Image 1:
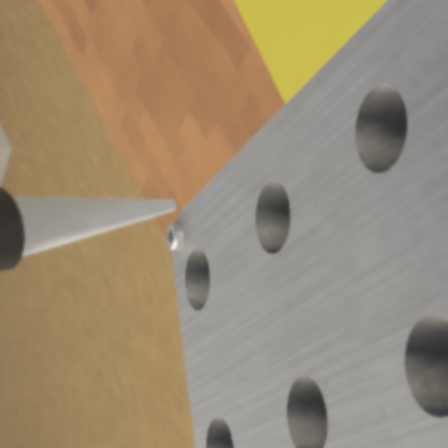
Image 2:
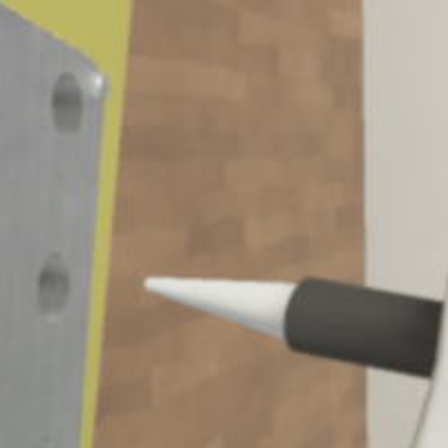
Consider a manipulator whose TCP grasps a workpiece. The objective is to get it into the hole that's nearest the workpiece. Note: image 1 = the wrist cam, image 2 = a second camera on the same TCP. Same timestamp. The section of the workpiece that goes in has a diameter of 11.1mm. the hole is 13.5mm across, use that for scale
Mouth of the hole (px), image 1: [272, 217]
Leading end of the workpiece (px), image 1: [172, 204]
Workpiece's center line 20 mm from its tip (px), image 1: [74, 218]
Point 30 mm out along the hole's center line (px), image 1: [109, 208]
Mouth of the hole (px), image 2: [54, 287]
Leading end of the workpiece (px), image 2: [148, 283]
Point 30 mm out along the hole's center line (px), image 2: [208, 295]
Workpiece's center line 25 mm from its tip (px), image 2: [262, 306]
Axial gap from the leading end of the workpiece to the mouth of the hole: 17.5 mm
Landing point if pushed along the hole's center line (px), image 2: [60, 279]
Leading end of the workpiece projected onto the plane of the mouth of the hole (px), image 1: [266, 209]

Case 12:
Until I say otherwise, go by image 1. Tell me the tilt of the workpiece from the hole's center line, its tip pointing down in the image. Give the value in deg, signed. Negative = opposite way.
-10

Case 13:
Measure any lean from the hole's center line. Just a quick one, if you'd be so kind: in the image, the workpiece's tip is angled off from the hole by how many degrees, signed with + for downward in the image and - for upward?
-10°

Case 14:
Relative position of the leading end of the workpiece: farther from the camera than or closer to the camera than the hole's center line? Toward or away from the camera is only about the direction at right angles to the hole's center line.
Farther

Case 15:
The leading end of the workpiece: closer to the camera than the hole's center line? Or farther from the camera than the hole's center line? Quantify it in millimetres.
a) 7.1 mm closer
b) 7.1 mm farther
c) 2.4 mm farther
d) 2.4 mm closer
c

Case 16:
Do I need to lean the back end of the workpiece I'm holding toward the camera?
No.

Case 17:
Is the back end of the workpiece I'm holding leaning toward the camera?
Yes.

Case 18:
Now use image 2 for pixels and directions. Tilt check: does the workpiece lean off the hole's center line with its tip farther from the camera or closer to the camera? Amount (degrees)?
14 degrees farther

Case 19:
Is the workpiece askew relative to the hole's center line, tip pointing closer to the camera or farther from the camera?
Farther
